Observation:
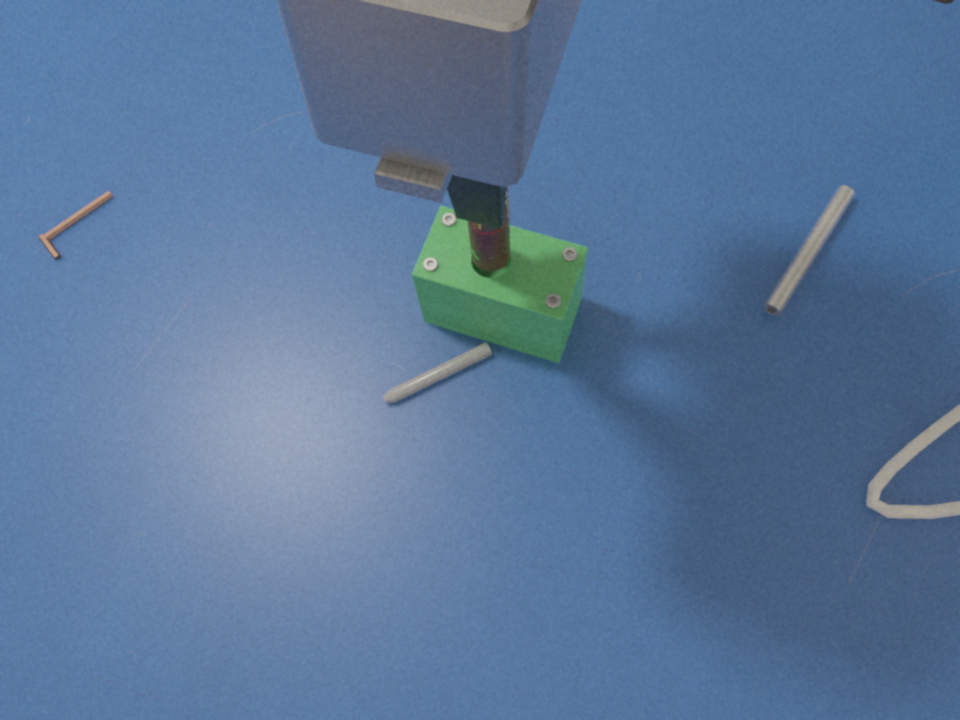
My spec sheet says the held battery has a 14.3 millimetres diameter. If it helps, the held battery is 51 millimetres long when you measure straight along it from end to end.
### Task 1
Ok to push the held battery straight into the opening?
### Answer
Yes. It's lined up and straight, so slide it straight in.
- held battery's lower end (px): [491, 253]
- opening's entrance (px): [491, 259]
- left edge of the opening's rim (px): [470, 261]
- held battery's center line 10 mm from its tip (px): [489, 240]
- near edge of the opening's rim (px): [492, 278]
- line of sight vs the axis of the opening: 28°
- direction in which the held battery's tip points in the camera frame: [0.05, 0.36, 0.93]
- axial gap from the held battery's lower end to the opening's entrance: 5 mm
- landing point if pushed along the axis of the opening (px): [491, 260]
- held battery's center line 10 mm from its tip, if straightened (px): [489, 240]
